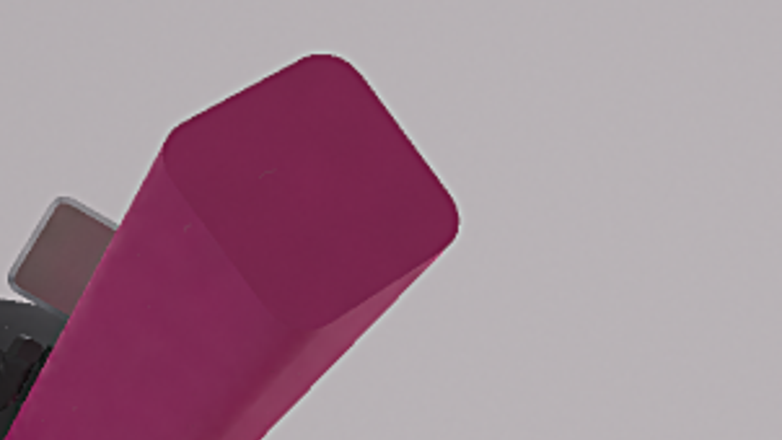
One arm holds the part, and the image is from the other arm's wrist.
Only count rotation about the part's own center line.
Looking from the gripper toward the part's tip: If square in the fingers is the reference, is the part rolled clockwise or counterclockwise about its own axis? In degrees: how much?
25.1 degrees counterclockwise
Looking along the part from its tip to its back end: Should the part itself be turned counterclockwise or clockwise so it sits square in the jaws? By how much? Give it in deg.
25.1 degrees counterclockwise
